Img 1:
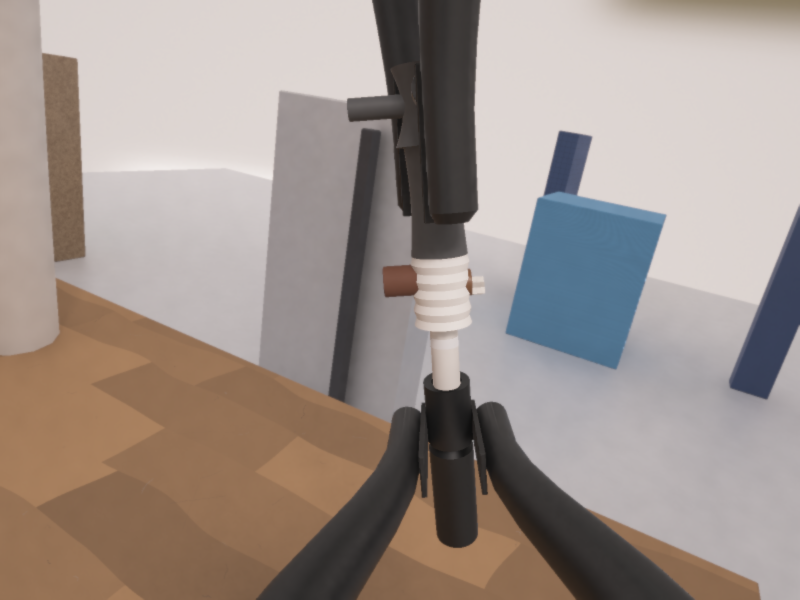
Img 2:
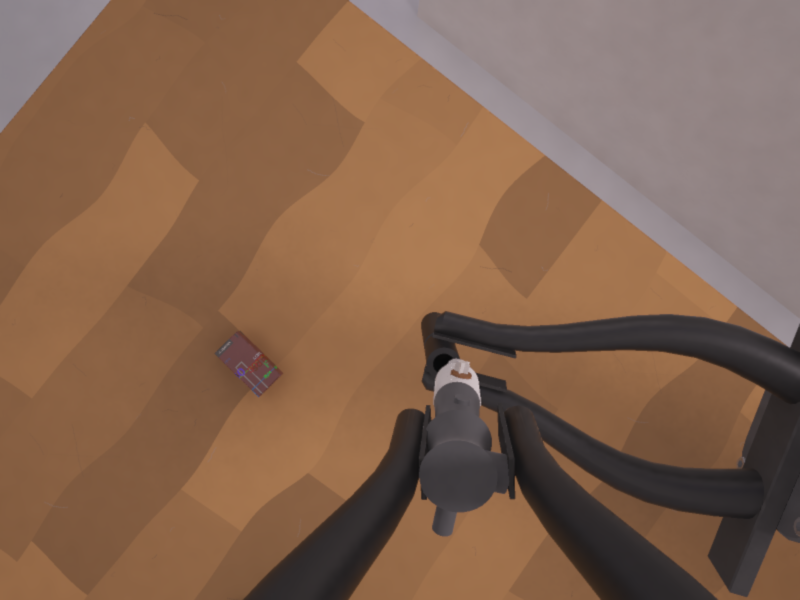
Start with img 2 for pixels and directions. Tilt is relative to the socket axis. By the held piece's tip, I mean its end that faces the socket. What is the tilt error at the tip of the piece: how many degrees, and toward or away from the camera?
4° away from the camera

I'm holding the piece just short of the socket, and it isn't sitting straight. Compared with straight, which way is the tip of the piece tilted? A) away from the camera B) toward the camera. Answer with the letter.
A

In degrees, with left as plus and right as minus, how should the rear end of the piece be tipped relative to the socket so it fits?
-5°

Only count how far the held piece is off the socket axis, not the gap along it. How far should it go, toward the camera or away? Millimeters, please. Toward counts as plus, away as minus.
+2 mm

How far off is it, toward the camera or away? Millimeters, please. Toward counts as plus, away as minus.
-2 mm

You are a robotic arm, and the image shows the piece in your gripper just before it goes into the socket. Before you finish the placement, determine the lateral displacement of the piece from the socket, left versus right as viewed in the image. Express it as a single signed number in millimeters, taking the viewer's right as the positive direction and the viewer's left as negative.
+3 mm

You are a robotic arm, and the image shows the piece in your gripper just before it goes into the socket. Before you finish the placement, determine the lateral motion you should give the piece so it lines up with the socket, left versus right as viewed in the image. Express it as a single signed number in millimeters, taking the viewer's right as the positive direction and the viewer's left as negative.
-3 mm
